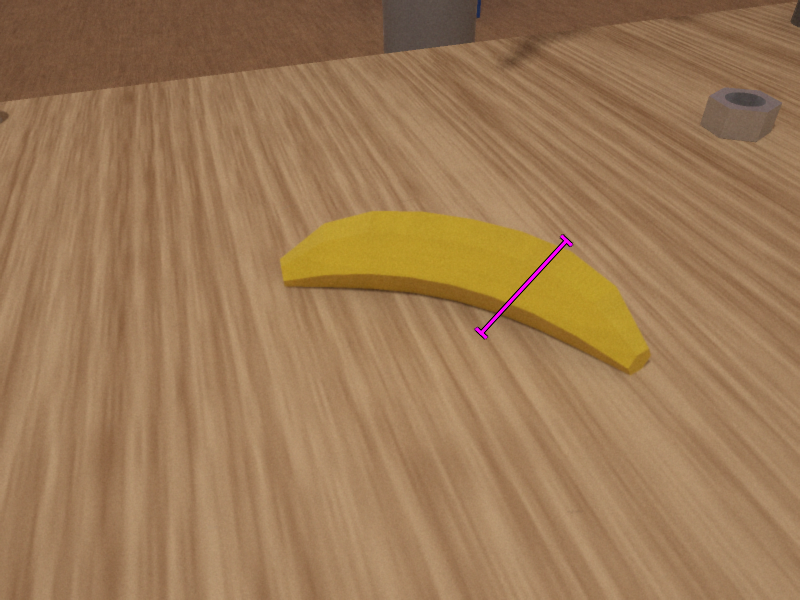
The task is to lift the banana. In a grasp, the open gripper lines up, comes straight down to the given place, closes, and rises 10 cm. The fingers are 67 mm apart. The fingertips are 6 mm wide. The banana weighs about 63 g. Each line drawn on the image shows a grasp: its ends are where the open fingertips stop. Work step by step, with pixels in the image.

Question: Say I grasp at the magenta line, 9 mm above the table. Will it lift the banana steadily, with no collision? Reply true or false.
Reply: Open fingertips: (481, 333) and (566, 240)
Way in: clear.
The fingers overlap it by 18 mm from their tips.
Width at the pads: 31 mm
Once gripped, the pads press on it about 5° from head-on.
Weight: about 63 g
Center of mass: (459, 269), 24 mm horizontally from the middle of where it's gripped
The pads can hold that.
Answer: true
